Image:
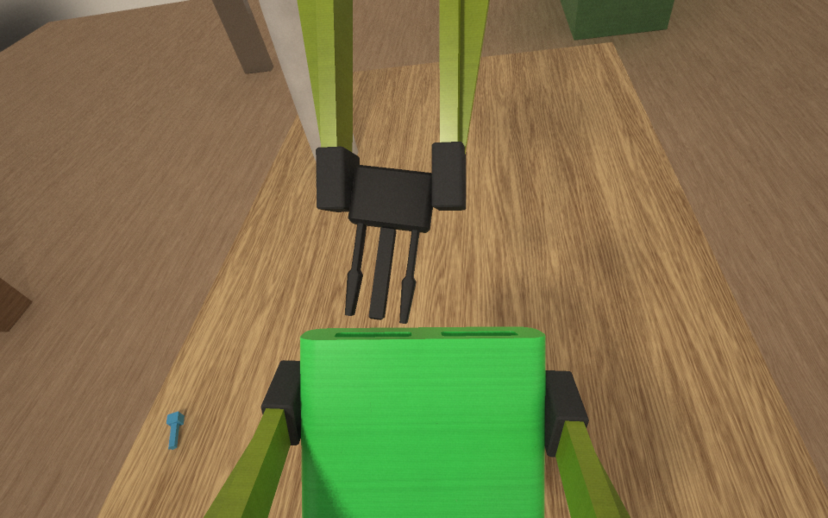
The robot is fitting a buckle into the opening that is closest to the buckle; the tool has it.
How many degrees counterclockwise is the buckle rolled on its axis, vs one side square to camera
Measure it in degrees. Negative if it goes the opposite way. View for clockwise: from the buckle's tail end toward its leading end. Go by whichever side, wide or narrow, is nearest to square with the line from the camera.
-9
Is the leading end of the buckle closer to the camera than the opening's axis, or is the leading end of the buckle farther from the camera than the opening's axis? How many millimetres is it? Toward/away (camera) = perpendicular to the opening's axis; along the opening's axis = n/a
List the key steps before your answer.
Leading end at (376, 318), opening at (373, 334)
Gap along the axis ≈ 3.6 mm
Pushed straight in, it lands at (376, 331)
Its miss has a component of 3.5 px farther from the camera
Scale that way ≈ 0.68 px/mm
Offset = 3.5 / 0.68 = 5.1 mm
Answer: 5.1 mm farther
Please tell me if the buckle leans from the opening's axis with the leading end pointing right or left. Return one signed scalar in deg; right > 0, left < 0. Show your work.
Leading end at (376, 318)
30 mm back along its center line: (390, 219)
If it were straight, that would be at (375, 217)
The difference has a component of 14.2 px right
At about 3.36 px/mm, that's 14.2 / 3.36 = 4.2 mm
Its tail end leans asin(4.2 / 30) = 8° that way, so its leading end points left
Answer: -8
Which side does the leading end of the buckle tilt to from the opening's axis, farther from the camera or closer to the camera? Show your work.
If it were straight, the buckle would be seen about 80° from end-on
It's seen about 84° from end-on
Its tail end leans 84 - 80 = 4° farther from the camera, so its leading end points closer to the camera
Answer: Closer
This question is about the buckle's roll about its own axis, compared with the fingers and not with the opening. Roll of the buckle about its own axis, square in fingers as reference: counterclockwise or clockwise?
Counterclockwise
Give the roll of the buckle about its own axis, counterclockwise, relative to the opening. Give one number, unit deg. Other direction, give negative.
-7
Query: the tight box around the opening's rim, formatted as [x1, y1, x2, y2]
[334, 332, 411, 337]
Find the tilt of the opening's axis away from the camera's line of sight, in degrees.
78
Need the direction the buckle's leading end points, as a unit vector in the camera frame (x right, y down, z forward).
[-0.13, 0.99, -0.03]
